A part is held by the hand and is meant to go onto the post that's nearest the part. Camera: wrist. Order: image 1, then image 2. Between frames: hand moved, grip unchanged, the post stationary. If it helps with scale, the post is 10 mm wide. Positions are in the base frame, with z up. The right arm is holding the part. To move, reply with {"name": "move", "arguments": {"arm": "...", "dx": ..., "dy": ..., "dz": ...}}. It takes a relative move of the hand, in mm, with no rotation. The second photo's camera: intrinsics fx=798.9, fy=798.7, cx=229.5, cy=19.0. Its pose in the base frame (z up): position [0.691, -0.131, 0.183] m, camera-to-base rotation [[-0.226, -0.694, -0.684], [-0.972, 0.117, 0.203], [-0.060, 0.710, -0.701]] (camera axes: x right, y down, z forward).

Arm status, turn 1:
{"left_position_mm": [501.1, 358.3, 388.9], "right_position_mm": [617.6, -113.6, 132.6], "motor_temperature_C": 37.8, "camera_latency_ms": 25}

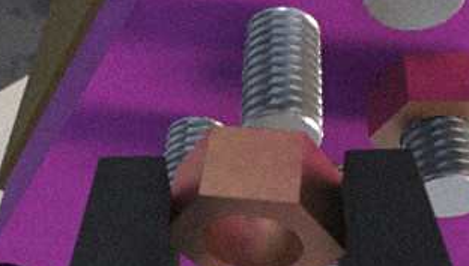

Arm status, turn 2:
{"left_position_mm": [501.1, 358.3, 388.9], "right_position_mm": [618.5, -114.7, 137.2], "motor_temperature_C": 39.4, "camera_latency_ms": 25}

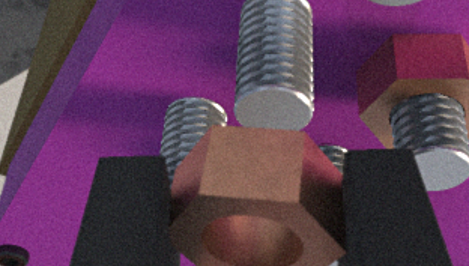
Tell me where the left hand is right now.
[501.1, 358.3, 388.9]

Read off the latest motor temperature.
39.4 C
